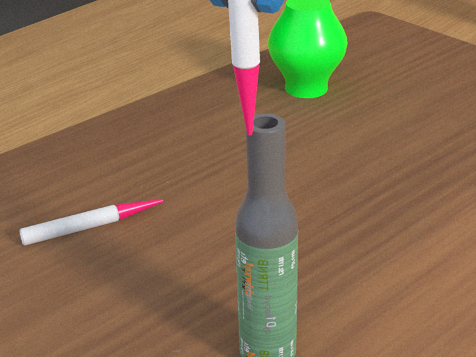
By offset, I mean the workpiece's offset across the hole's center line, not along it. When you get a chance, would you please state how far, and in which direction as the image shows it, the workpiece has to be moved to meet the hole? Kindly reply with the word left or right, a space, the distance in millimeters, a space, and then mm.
right 6.1 mm

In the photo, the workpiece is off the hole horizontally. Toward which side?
The left side

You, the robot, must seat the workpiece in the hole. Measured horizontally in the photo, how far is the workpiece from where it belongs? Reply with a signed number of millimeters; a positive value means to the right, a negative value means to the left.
-6.1 mm

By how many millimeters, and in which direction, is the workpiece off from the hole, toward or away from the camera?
9.0 mm toward the camera
